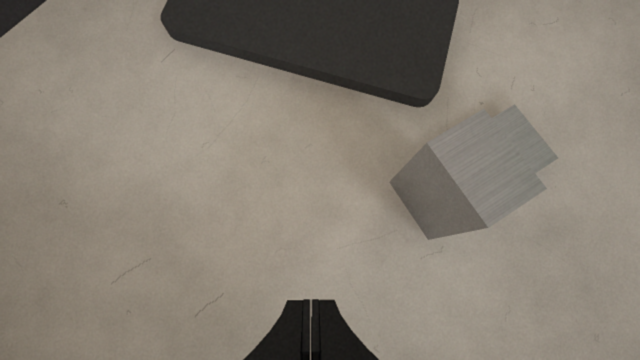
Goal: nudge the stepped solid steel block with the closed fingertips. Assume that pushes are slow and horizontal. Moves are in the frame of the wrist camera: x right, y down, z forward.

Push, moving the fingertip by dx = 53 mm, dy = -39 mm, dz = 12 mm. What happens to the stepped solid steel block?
It slides along with almost no turn.

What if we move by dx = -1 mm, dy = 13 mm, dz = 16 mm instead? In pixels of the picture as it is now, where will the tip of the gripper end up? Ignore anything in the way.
(308, 331)

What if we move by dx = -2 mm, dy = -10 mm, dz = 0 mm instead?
(304, 283)
